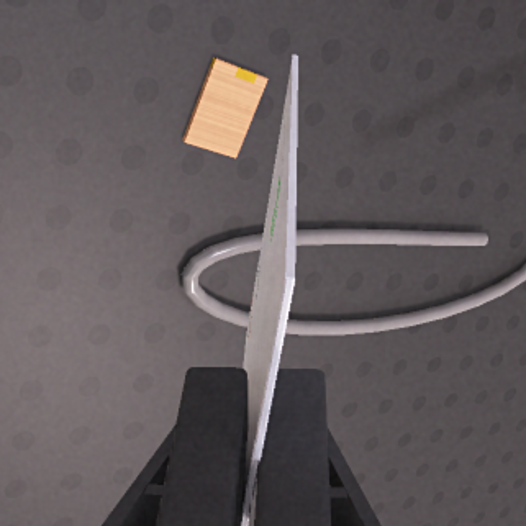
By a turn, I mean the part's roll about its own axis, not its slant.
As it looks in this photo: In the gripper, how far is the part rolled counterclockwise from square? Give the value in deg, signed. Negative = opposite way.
-9

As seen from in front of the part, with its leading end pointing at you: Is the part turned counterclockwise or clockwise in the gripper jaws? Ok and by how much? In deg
counterclockwise, 9°
